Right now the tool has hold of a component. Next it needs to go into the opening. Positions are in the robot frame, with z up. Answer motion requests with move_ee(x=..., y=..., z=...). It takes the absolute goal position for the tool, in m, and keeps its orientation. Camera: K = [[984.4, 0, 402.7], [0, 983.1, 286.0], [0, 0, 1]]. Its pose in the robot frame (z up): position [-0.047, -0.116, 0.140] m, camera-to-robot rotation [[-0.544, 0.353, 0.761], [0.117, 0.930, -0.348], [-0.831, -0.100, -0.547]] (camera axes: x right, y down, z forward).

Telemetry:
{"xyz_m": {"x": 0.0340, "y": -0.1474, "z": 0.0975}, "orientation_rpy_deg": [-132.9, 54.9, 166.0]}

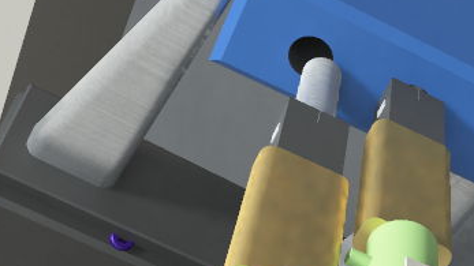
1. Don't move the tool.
move_ee(x=0.0340, y=-0.1474, z=0.0975)
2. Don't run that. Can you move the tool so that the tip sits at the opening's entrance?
move_ee(x=0.0333, y=-0.1489, z=0.0996)
